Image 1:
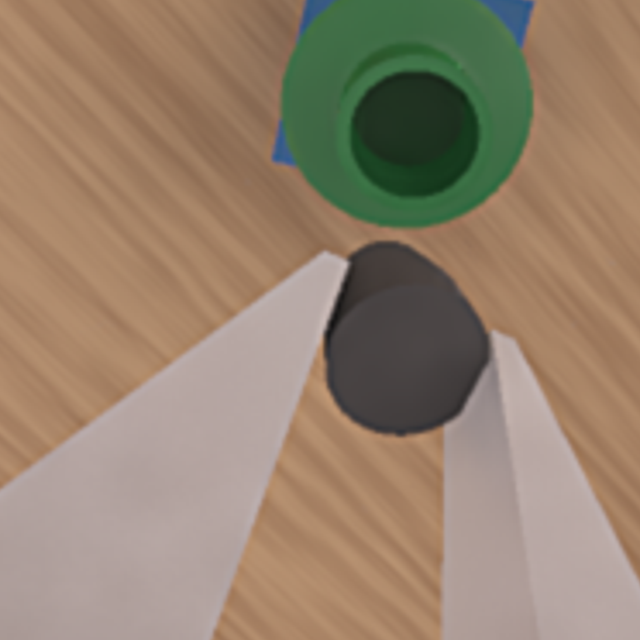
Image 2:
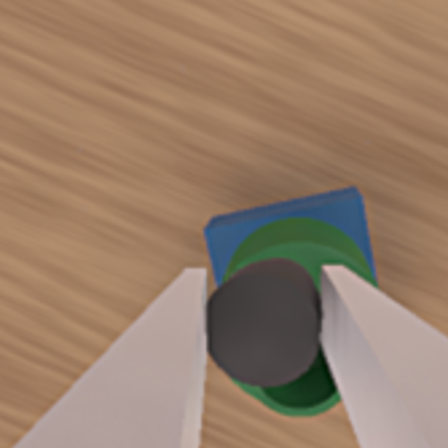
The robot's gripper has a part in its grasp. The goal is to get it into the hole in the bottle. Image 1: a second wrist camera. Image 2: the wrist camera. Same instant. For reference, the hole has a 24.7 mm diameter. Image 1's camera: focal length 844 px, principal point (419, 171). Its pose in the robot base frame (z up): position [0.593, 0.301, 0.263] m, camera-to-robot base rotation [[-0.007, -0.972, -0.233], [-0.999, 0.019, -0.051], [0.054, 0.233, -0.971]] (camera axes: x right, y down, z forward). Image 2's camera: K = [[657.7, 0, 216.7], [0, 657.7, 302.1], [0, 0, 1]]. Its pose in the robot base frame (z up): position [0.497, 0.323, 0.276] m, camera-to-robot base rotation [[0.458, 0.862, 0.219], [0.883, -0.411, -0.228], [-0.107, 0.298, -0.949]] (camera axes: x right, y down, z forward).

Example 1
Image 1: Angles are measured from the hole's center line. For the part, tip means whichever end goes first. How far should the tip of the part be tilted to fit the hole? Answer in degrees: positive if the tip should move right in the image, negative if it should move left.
+7°
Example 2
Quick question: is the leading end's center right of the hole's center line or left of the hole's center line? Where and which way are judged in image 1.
Left
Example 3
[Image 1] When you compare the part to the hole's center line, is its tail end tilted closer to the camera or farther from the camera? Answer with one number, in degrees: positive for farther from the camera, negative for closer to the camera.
4
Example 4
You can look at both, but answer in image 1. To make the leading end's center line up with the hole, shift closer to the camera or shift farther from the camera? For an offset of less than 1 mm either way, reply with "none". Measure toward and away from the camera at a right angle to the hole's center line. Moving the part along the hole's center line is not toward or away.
Closer
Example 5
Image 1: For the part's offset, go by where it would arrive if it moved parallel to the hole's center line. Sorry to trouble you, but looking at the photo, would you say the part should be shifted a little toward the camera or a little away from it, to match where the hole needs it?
toward
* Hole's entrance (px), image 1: (414, 135)
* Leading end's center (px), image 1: (384, 287)
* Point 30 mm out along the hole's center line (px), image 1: (424, 172)
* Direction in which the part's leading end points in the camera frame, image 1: [-0.18, -0.28, 0.94]
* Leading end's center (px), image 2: (279, 293)
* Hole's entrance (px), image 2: (299, 368)
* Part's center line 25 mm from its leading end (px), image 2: (261, 327)
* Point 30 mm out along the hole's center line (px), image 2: (300, 419)
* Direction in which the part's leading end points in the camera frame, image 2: [0.24, -0.30, 0.92]
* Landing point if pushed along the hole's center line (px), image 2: (280, 279)
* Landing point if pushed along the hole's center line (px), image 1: (383, 262)
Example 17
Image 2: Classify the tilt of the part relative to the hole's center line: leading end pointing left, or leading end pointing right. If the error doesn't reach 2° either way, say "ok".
Right
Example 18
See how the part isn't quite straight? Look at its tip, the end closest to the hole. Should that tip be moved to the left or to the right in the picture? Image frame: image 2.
Left
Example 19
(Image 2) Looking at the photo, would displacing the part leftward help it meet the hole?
No
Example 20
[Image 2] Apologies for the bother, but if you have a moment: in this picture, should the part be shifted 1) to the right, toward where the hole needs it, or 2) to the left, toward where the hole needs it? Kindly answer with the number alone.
1
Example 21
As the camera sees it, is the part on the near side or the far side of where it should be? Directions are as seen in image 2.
the near side
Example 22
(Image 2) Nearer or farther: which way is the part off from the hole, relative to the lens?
Nearer
